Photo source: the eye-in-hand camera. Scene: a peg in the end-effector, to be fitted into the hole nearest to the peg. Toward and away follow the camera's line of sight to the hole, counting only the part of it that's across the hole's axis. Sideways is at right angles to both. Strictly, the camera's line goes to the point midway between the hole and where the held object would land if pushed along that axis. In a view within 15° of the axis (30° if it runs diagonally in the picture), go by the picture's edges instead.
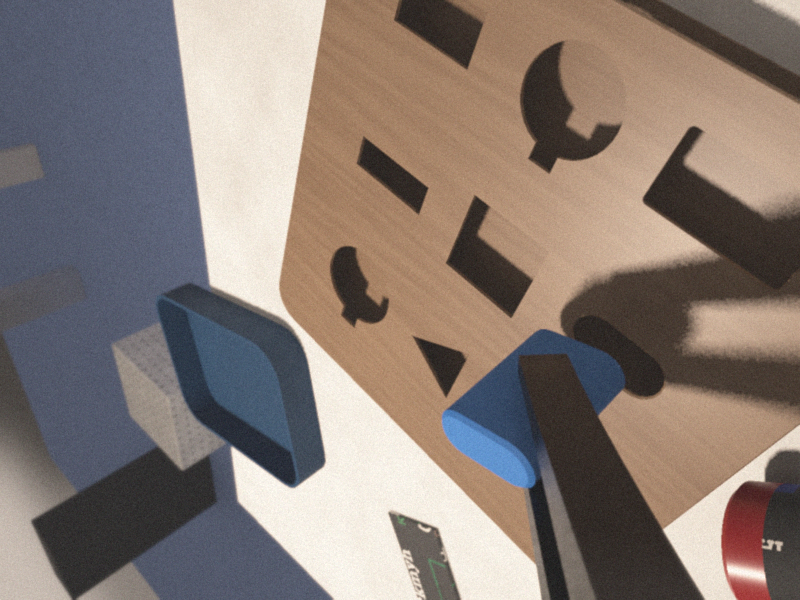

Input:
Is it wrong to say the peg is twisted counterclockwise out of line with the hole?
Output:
No
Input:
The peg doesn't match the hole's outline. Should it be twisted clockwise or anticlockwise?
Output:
clockwise
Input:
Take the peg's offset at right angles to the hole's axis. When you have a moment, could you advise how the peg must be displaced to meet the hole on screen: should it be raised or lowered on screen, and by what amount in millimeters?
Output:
Lowered, 7 mm
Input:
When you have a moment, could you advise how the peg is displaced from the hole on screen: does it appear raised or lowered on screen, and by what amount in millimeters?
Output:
Raised, 7 mm
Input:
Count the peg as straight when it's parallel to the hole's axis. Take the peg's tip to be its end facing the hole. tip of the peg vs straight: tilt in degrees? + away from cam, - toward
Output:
-9.9°
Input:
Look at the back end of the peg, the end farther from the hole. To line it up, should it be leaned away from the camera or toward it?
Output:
Toward it
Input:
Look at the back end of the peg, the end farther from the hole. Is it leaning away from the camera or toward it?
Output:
Away
